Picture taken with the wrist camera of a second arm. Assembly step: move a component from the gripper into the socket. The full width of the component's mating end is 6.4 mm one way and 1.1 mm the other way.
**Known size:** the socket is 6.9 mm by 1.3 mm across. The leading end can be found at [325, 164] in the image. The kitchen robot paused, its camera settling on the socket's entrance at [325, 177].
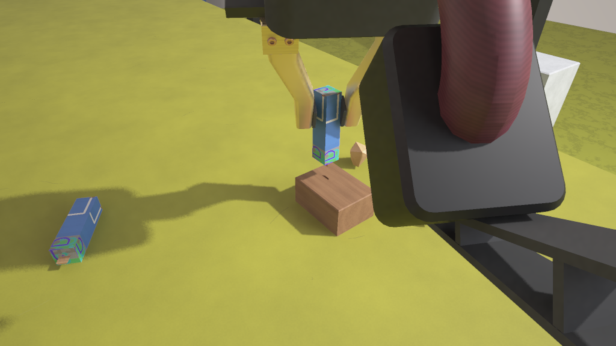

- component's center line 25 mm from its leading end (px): [326, 133]
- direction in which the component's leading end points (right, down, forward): [0.00, 0.82, 0.57]
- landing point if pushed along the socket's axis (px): [324, 173]
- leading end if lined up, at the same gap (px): [326, 168]

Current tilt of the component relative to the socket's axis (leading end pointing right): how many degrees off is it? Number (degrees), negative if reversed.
0

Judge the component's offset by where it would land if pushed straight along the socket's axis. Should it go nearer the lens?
Yes

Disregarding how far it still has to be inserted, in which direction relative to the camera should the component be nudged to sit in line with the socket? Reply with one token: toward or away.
toward

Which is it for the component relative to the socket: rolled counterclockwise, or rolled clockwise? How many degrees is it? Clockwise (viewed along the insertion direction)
Hard to tell from this view: somewhere between 12° clockwise and 33° counterclockwise. A closer look or another angle would help.
